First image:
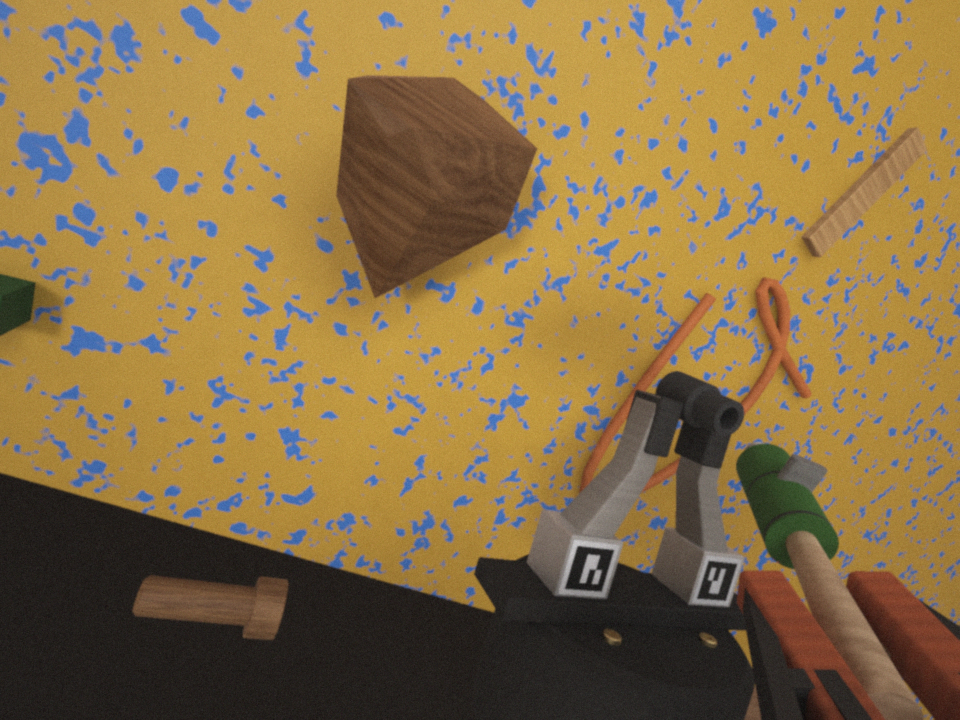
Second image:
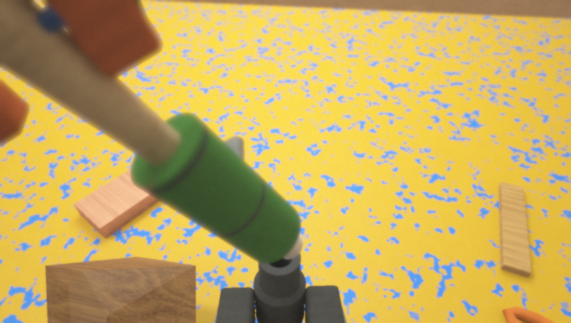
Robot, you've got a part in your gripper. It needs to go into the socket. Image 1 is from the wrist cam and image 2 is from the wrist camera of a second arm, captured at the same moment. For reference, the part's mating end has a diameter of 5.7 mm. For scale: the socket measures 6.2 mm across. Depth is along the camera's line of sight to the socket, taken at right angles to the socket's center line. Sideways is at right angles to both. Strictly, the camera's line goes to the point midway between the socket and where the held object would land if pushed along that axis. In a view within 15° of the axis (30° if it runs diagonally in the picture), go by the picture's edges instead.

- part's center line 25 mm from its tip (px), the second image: x=214, y=187

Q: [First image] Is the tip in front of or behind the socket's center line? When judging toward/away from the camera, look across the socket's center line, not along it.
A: behind

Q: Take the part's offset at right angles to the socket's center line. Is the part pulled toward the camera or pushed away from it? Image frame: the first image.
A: pushed
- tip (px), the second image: x=291, y=246
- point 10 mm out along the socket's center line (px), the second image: x=278, y=226

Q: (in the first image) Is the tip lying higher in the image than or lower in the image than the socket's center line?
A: lower

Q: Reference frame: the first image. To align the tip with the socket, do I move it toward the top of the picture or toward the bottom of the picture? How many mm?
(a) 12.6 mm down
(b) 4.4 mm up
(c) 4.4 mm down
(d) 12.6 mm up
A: b
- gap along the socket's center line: 9.2 mm
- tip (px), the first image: x=756, y=451
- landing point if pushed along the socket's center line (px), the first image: x=728, y=436

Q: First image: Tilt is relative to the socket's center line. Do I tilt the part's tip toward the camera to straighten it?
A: Yes.

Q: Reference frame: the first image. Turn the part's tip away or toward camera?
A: toward
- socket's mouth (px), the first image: x=729, y=418
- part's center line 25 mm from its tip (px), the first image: x=784, y=509
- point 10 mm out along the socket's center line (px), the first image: x=759, y=433
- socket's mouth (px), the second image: x=279, y=256
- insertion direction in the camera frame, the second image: [0.00, 0.81, 0.59]
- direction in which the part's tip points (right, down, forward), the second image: [0.49, 0.53, 0.69]
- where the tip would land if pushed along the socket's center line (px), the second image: x=290, y=274

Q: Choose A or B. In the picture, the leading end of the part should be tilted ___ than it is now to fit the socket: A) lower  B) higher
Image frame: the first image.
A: A

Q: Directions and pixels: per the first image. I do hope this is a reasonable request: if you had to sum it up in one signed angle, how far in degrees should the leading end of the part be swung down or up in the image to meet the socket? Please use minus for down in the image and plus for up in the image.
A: -18°

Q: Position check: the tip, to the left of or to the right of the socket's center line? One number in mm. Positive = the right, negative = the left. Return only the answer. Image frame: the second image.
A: 2.6
